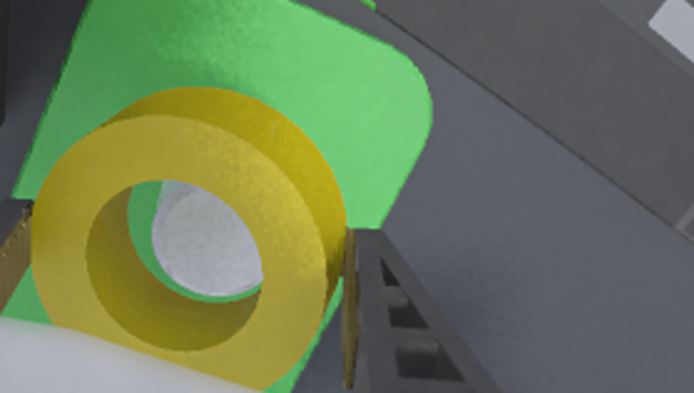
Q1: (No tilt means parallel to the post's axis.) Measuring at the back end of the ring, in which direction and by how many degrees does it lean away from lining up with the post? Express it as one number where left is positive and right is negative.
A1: +14°

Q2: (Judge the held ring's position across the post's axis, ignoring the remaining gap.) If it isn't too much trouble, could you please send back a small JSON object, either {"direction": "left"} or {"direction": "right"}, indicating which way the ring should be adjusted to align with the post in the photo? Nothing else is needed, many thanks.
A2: {"direction": "right"}

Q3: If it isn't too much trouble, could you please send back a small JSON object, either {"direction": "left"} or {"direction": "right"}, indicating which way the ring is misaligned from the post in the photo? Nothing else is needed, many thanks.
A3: {"direction": "left"}

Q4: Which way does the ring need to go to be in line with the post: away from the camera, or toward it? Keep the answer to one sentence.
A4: It needs to go away from the camera.

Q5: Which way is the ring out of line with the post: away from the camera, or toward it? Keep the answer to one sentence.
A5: It is out of line toward the camera.
